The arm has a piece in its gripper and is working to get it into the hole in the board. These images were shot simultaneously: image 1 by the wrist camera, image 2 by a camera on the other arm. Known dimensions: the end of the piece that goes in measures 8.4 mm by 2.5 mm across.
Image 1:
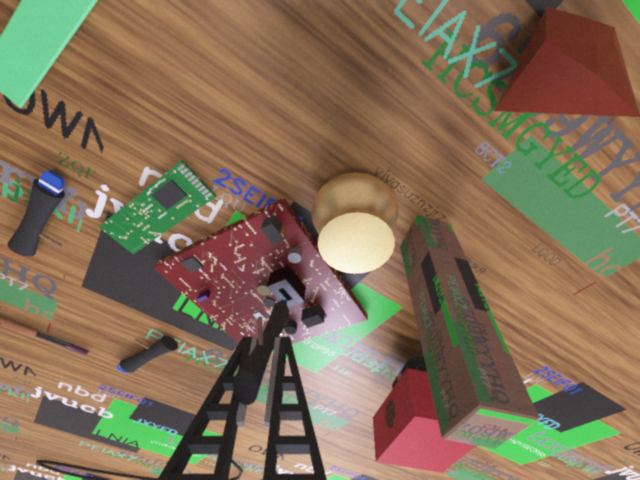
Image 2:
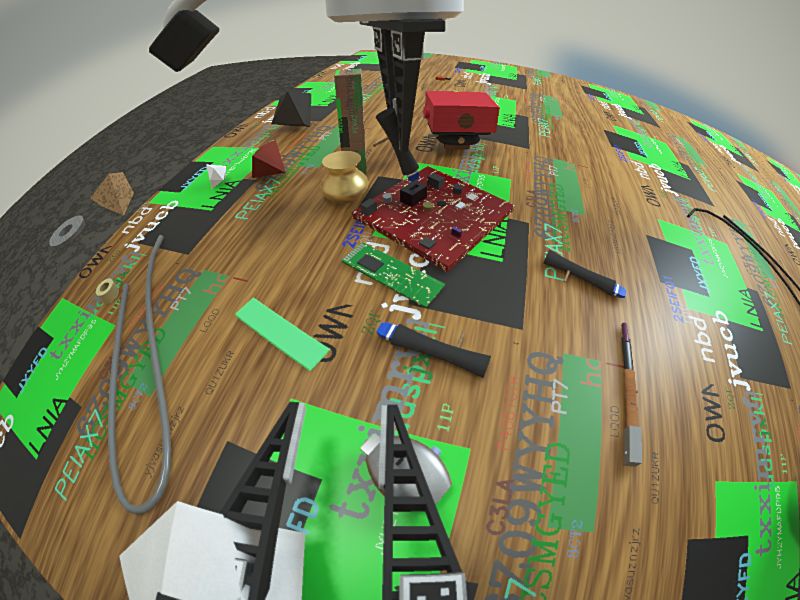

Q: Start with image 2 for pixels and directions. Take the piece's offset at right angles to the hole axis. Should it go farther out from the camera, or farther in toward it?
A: Farther in toward the camera, 1 mm.

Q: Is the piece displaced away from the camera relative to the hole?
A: Yes

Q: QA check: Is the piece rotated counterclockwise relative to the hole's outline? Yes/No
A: No

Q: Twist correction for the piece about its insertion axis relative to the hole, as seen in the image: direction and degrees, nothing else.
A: counterclockwise 29.5°

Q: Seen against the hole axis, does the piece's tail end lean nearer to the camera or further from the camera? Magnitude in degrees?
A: 11.3° nearer

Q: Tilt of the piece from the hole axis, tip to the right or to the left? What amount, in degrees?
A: 18.9° right

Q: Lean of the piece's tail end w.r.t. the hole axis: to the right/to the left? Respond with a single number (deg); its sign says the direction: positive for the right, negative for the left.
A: -18.9
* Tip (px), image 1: (285, 304)
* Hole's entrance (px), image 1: (285, 294)
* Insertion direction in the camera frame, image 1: [0.06, -0.60, 0.80]
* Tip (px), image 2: (414, 179)
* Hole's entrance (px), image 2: (413, 187)
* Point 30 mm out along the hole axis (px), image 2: (414, 150)
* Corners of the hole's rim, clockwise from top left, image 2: (408, 189), (416, 184), (419, 185), (411, 190)
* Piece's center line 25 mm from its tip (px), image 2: (403, 153)
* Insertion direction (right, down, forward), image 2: [0.00, 0.64, 0.77]
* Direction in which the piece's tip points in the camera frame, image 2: [0.33, 0.46, 0.82]
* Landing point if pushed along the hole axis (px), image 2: (414, 186)
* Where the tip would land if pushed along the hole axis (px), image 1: (286, 295)
